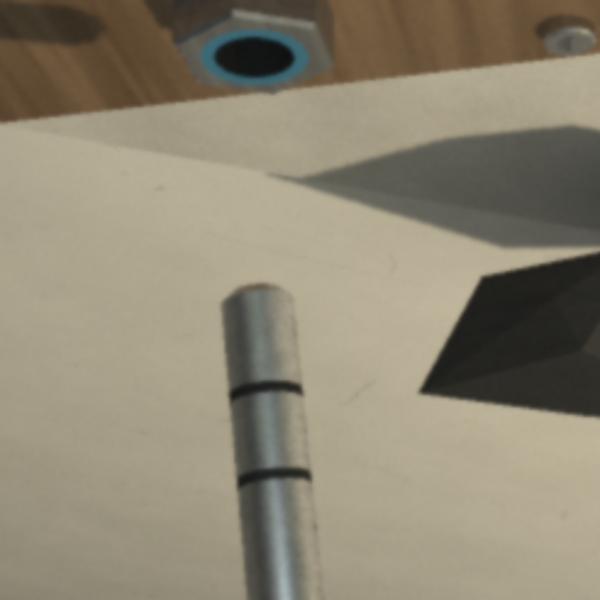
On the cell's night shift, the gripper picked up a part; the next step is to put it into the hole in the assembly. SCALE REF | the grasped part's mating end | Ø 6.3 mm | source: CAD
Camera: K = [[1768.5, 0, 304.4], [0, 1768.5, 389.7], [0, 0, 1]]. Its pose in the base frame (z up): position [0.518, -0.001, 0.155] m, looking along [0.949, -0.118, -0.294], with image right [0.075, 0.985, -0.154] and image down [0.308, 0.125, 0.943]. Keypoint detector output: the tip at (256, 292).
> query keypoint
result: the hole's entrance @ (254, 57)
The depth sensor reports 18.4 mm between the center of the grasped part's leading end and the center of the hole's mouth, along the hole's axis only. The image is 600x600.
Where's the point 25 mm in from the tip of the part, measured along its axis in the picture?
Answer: (283, 575)
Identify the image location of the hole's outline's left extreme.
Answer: (213, 56)
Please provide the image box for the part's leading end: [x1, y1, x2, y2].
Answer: [230, 283, 281, 300]
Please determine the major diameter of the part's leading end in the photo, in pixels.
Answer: 51 px
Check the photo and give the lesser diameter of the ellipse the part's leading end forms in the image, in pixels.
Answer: 17 px
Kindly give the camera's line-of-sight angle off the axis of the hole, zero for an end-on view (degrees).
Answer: 59.9°
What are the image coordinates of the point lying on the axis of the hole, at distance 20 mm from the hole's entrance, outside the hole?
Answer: (251, 271)
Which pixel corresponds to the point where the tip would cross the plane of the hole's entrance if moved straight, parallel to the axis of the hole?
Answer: (258, 103)
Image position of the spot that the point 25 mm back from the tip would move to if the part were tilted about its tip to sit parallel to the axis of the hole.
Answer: (253, 573)
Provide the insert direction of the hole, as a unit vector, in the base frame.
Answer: [0.02, -0.16, -0.99]
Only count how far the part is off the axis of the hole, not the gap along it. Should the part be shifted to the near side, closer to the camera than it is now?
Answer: Yes
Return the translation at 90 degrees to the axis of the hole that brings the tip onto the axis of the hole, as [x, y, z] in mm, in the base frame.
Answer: [-8.2, 0.5, -0.3]
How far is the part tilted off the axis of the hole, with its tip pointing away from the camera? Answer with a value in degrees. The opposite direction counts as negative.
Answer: -3.2
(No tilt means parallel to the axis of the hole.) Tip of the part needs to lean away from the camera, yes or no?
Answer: Yes
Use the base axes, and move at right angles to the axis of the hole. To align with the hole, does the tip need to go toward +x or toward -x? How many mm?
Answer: -x, 8 mm
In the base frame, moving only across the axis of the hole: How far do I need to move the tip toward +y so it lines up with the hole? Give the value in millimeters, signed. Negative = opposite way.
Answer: 0
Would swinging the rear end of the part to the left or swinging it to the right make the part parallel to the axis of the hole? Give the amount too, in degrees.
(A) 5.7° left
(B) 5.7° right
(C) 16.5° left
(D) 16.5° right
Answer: A
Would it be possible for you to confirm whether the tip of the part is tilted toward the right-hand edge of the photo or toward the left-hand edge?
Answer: It is tilted toward the left-hand edge.
